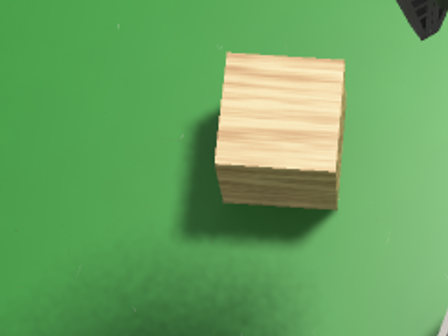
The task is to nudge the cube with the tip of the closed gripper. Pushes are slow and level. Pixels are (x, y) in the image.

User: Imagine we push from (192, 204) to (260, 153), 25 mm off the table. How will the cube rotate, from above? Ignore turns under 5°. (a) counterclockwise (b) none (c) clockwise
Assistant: b
